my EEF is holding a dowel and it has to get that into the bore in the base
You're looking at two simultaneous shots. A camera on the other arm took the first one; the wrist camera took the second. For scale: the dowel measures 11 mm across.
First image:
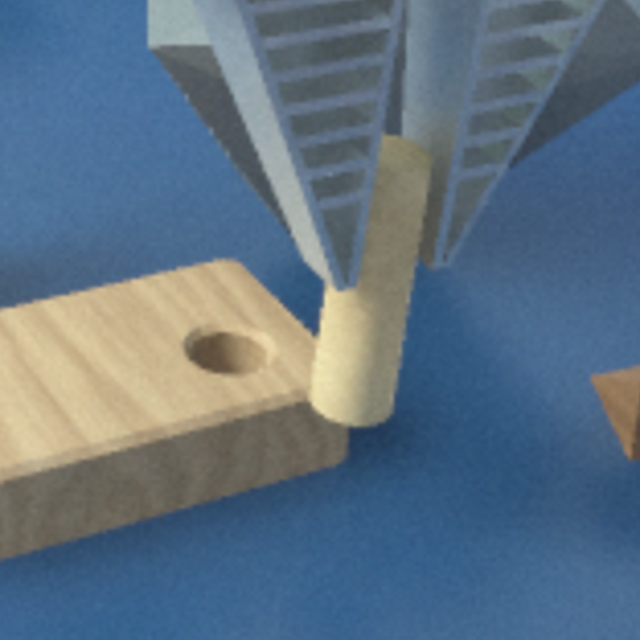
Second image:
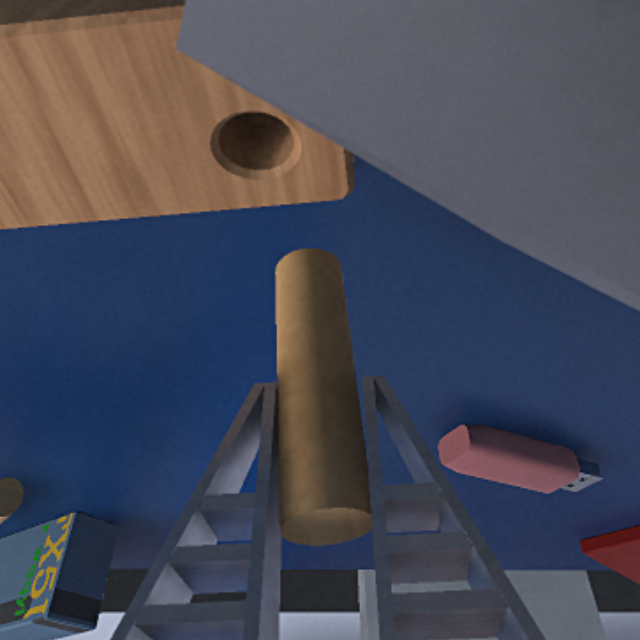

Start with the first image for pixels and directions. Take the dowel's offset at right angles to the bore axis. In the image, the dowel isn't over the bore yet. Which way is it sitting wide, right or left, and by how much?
Right, 17 mm
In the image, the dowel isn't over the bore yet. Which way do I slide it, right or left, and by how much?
Left, 17 mm
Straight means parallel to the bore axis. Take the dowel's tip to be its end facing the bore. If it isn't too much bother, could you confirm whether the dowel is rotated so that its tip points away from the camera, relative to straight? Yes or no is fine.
No
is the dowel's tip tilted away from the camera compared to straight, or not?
no
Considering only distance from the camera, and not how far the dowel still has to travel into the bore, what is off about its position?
It is too close to the camera
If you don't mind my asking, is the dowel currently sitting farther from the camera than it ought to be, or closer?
closer
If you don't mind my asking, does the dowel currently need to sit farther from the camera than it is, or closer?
farther
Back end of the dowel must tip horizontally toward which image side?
Left
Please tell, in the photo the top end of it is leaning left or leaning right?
right
